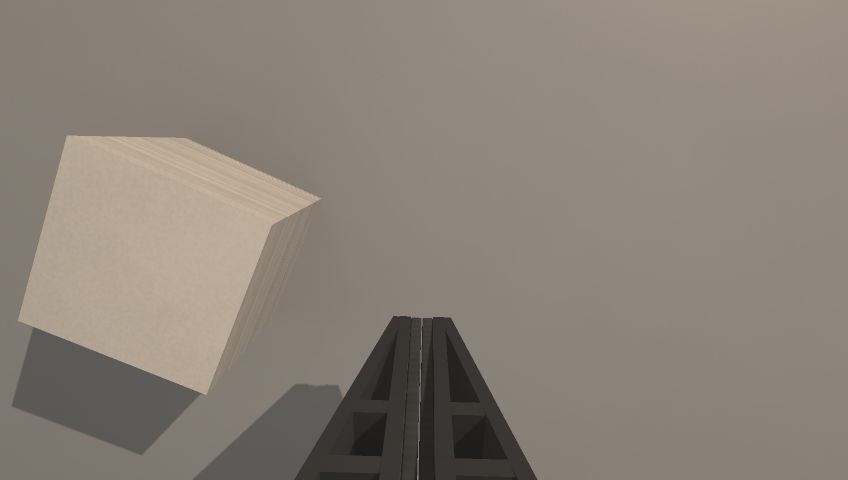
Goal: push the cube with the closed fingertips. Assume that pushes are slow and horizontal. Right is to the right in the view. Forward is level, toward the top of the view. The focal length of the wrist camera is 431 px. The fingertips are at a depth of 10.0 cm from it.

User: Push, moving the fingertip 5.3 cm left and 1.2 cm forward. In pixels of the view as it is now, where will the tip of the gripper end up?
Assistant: (188, 293)

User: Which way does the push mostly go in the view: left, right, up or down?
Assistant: left

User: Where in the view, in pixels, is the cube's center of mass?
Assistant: (194, 249)

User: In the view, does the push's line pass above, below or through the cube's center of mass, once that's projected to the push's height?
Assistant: Below it

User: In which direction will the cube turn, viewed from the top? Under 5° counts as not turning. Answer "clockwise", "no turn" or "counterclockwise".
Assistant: clockwise
